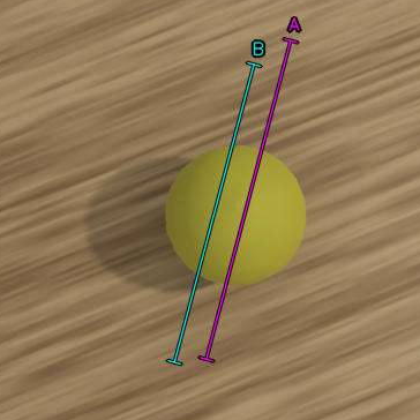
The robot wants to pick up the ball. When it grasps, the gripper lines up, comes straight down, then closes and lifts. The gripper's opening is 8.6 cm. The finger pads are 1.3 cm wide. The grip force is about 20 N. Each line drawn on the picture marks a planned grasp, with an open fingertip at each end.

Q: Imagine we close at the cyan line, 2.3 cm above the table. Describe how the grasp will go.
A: It's held firmly, and lifts cleanly.
